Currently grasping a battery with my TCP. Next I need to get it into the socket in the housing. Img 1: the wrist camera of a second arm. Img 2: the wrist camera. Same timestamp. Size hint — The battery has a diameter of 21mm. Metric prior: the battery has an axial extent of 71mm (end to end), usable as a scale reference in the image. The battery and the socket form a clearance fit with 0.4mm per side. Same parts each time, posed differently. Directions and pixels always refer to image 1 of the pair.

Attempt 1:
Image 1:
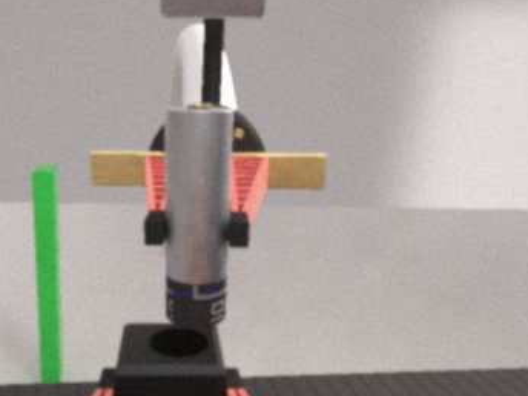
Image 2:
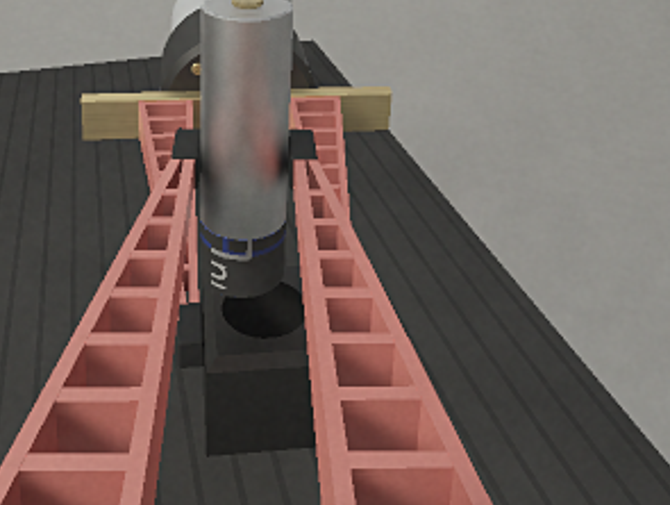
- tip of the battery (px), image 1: (195, 315)
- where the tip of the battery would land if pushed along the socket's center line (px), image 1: (194, 342)

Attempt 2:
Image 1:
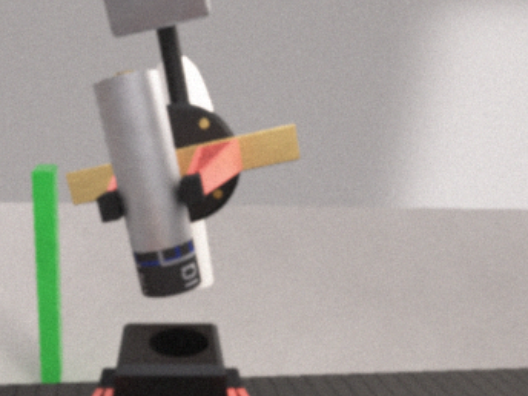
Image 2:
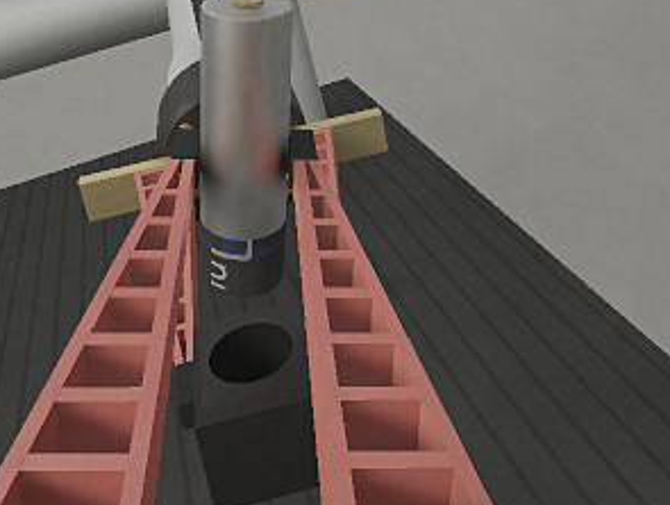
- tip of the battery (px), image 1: (172, 287)
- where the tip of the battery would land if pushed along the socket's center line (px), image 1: (172, 343)

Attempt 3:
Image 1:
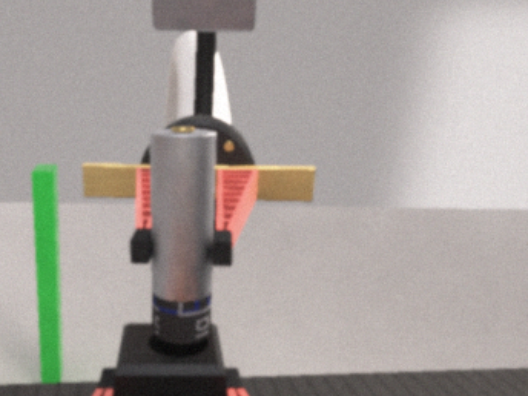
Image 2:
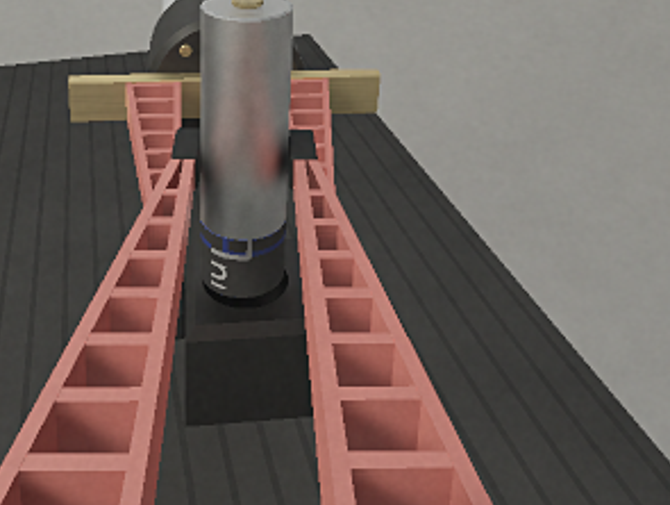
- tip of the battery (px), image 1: (181, 330)
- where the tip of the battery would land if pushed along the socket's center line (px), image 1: (181, 339)

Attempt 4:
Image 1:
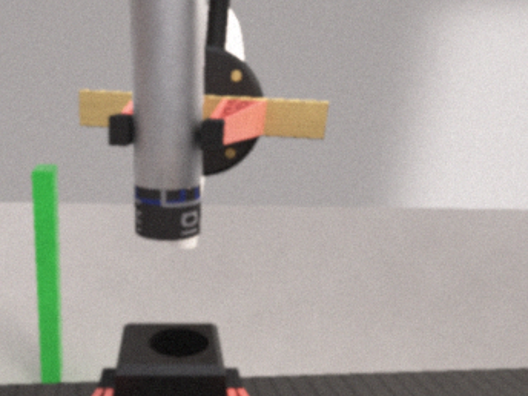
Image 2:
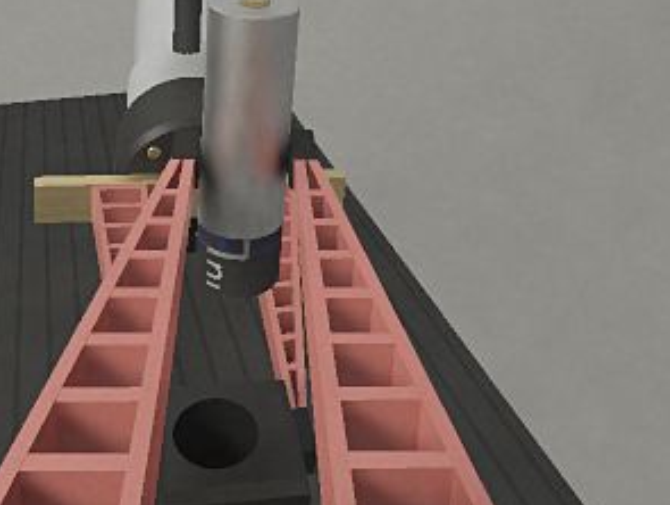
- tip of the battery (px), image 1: (167, 232)
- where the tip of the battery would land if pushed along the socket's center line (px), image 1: (168, 349)

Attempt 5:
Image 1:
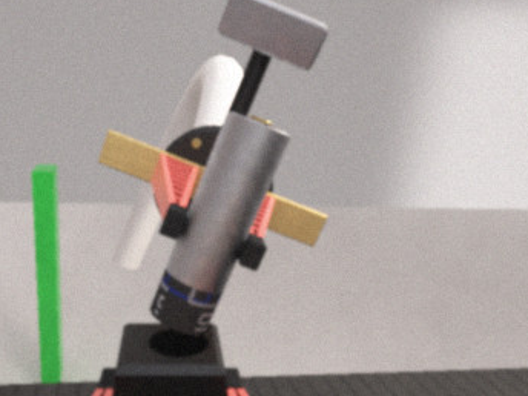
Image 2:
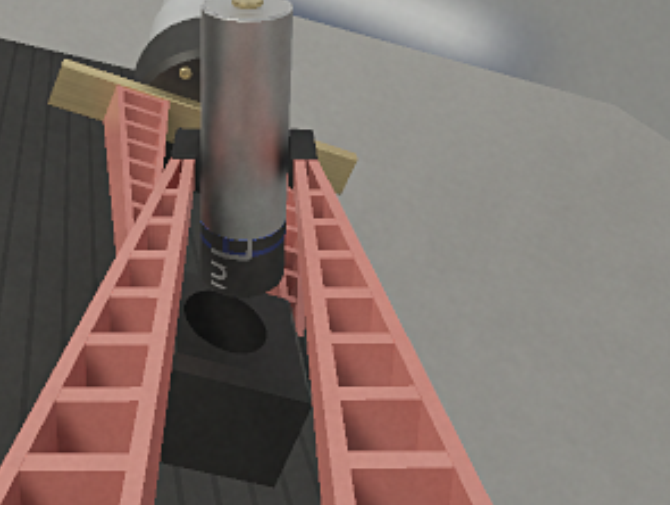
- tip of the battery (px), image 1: (177, 319)
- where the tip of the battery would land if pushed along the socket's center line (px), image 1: (177, 348)

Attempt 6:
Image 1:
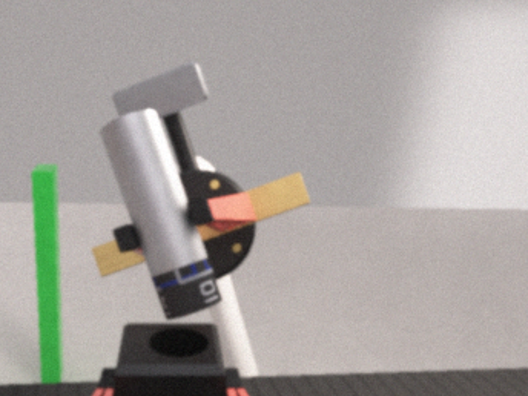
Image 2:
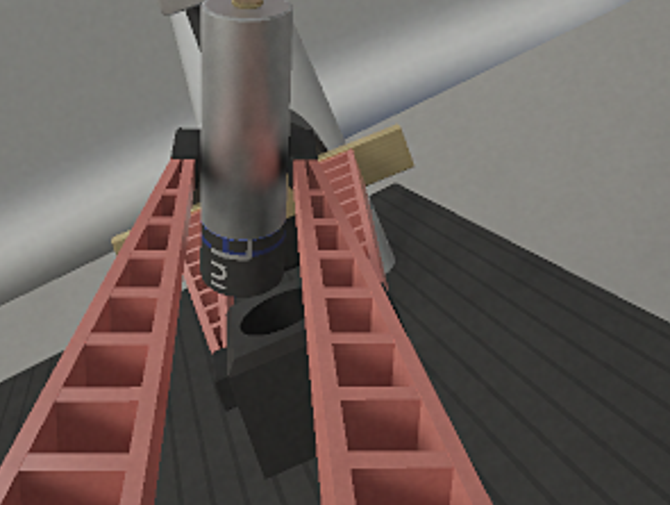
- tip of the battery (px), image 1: (194, 310)
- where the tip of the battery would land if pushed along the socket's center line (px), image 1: (193, 342)
